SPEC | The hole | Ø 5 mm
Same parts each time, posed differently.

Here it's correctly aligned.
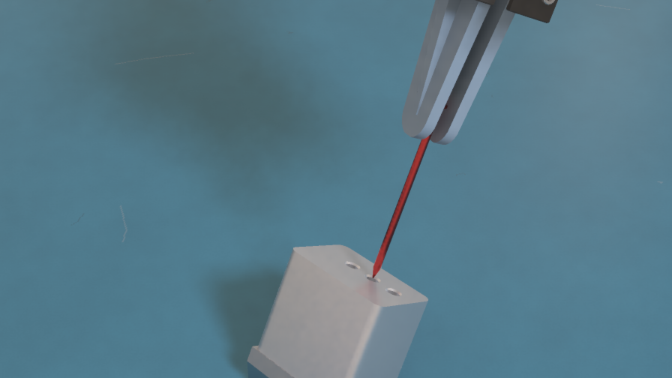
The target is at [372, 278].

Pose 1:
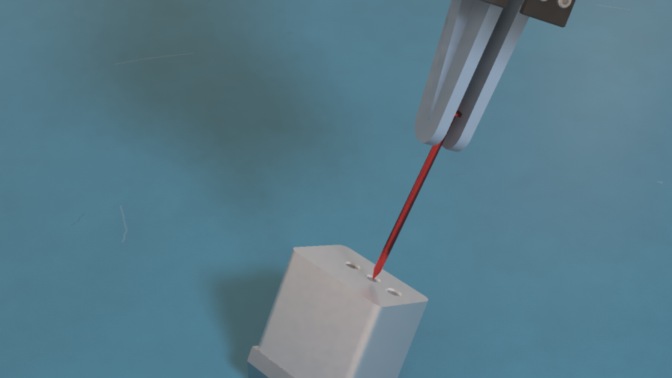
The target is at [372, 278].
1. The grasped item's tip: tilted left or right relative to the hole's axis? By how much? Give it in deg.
4° left

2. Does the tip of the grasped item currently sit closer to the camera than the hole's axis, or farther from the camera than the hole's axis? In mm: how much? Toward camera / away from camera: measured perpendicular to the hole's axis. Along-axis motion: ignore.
5.0 mm closer

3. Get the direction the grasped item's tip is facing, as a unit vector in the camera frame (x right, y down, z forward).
[-0.39, 0.86, 0.33]

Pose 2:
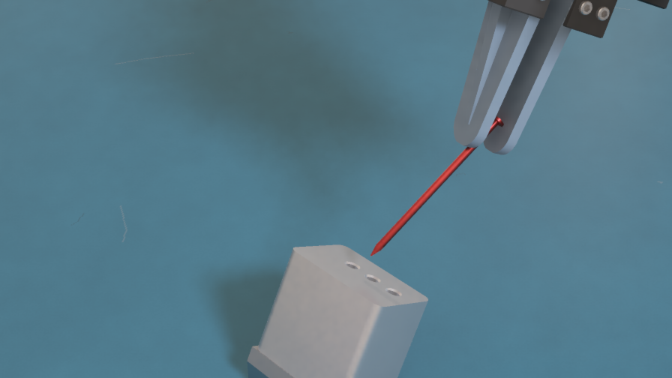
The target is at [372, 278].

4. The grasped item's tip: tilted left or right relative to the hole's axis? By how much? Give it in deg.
22° left

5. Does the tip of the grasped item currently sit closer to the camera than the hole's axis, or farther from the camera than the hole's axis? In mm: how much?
0.5 mm farther

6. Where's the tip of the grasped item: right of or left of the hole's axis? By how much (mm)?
3.6 mm left

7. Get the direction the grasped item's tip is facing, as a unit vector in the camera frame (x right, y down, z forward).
[-0.68, 0.73, -0.09]

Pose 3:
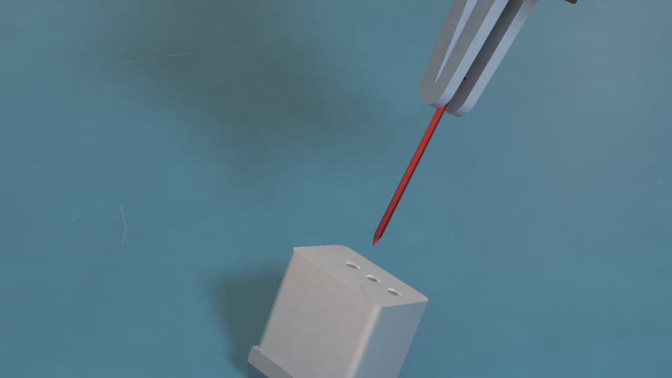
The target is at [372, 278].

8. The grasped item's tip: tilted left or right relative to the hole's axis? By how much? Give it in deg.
6° left

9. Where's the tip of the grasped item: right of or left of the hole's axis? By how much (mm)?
4.2 mm left

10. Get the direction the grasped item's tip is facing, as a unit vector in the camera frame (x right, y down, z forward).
[-0.43, 0.88, 0.21]

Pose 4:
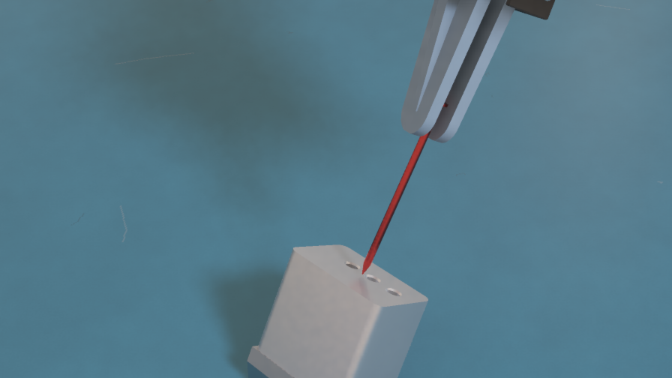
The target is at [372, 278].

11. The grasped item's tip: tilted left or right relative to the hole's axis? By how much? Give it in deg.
3° left

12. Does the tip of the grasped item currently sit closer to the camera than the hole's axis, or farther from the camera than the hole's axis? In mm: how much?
2.1 mm closer

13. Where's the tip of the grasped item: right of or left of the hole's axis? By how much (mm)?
4.1 mm left

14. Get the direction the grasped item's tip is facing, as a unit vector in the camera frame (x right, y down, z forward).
[-0.39, 0.89, 0.23]

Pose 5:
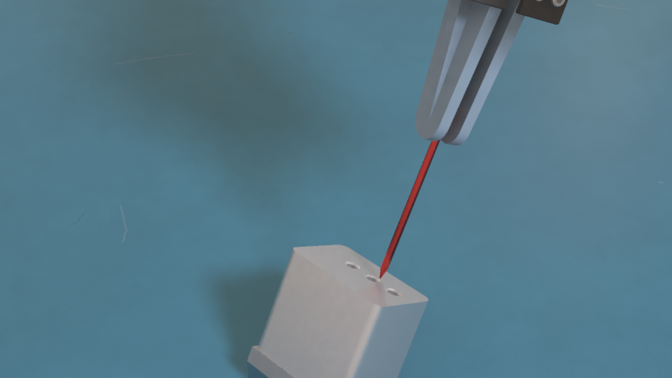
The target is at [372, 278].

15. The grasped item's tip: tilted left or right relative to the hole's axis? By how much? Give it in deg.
1° left

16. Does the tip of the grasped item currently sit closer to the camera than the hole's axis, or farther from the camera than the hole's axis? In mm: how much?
1.4 mm farther

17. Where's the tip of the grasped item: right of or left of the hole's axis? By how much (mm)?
2.5 mm right

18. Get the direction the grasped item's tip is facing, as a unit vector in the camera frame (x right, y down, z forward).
[-0.35, 0.91, 0.22]

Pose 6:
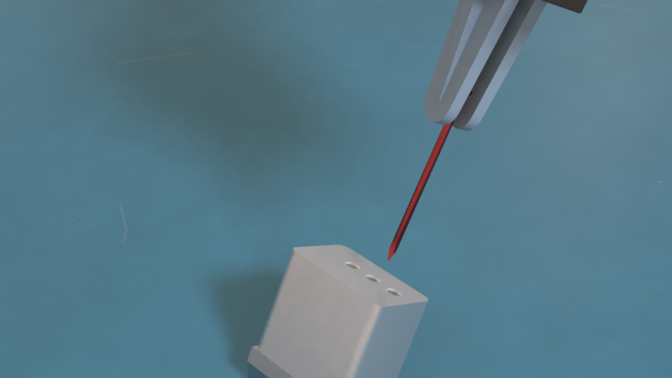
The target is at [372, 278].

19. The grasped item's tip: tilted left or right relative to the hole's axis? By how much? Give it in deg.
3° left

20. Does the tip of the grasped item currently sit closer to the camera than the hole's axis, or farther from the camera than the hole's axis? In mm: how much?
1.1 mm closer

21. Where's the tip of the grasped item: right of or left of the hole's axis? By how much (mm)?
2.9 mm right

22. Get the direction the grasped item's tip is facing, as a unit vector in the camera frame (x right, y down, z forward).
[-0.36, 0.87, 0.34]

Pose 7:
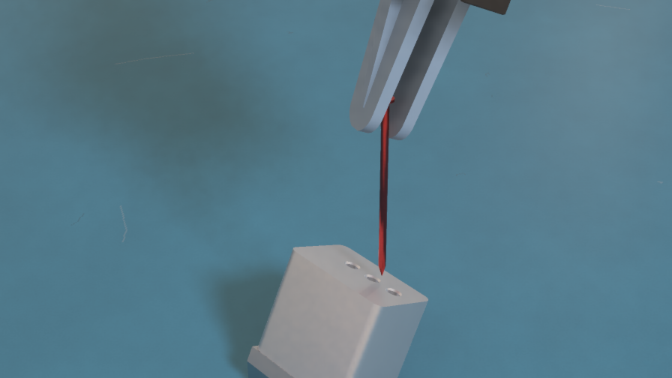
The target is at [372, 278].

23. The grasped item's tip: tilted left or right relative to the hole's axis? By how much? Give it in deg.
17° right

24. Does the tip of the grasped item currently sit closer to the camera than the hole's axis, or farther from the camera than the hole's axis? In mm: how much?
0.6 mm farther

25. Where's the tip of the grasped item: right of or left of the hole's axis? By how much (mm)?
2.7 mm right

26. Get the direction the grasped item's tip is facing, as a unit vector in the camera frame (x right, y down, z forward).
[0.00, 0.90, 0.43]
